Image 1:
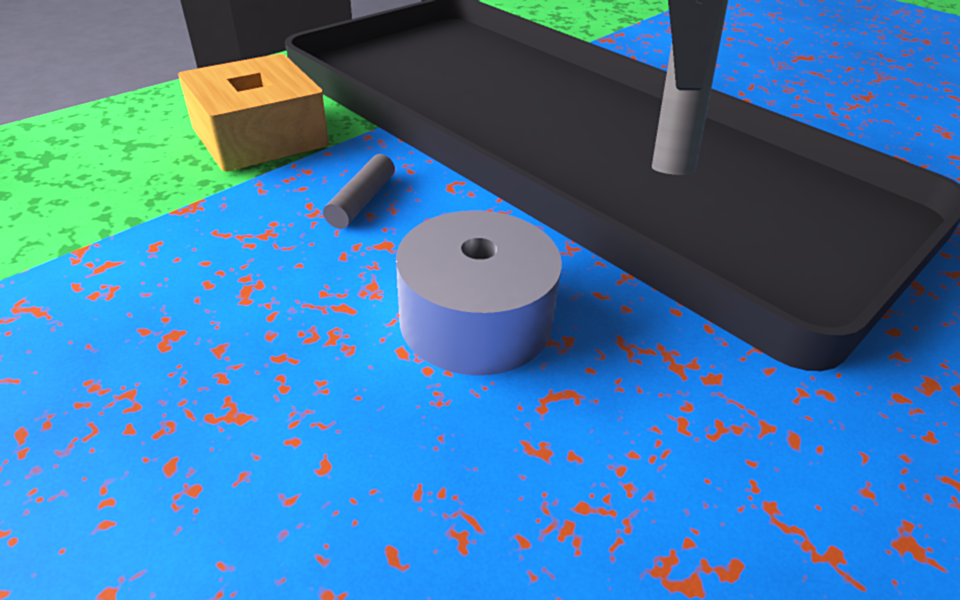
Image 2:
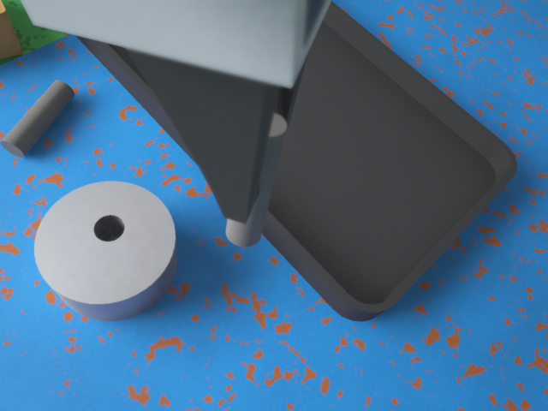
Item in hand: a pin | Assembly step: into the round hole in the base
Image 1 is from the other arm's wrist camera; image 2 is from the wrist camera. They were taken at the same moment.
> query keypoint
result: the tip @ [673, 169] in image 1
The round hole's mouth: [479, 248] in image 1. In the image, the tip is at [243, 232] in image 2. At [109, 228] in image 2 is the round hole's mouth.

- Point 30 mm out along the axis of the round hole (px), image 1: [484, 132]
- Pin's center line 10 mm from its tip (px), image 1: [682, 116]
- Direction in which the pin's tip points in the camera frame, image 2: [-0.17, 0.69, 0.71]
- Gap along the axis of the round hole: 29.5 mm
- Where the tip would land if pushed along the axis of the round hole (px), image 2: [233, 274]
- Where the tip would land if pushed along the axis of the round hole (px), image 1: [642, 284]
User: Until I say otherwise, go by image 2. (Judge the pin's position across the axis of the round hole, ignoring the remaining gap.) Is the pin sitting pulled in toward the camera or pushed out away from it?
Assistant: Pulled in toward the camera, 19.2 mm.
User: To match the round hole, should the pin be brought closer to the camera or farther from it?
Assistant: Farther
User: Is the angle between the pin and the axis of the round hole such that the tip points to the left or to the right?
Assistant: Left
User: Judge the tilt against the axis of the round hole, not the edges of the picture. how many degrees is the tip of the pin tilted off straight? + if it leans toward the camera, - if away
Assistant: +15.2°
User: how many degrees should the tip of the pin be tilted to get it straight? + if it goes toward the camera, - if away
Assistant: -15.2°
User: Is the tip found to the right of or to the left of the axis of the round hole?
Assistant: Right
